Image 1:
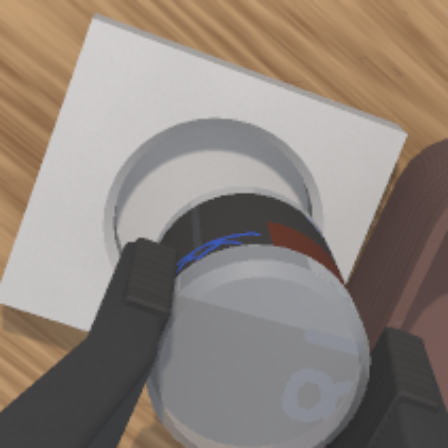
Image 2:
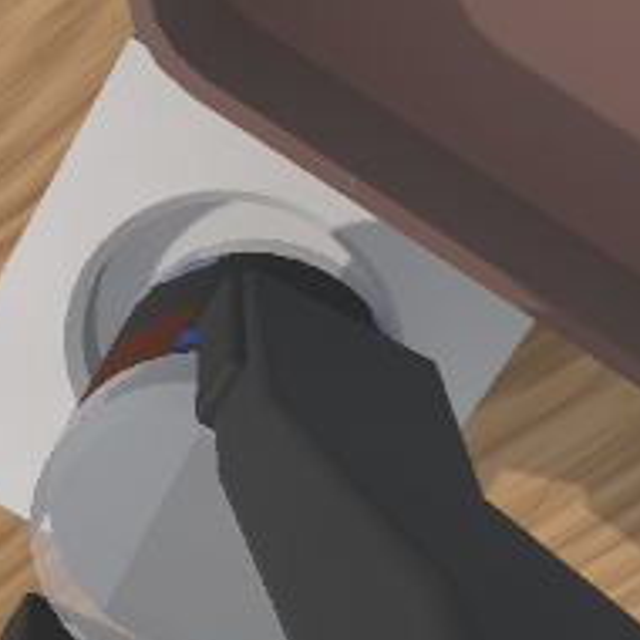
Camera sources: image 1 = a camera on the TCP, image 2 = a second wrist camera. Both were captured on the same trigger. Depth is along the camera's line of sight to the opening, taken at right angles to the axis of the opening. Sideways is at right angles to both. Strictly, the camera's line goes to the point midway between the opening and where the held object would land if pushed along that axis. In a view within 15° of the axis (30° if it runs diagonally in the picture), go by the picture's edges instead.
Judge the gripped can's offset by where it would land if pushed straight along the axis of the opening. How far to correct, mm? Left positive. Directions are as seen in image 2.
4 mm
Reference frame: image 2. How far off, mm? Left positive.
-4 mm
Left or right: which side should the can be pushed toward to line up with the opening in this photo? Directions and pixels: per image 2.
left
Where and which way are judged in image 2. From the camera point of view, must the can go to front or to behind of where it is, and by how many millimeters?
To behind, 5 mm
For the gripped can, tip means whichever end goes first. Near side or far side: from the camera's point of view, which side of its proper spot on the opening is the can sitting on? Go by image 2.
Near side
